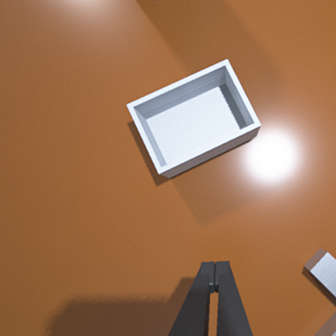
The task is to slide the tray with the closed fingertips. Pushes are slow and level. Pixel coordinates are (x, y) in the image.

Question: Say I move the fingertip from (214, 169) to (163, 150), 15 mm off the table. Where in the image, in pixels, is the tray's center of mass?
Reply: (197, 123)

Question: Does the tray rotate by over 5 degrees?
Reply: Yes.
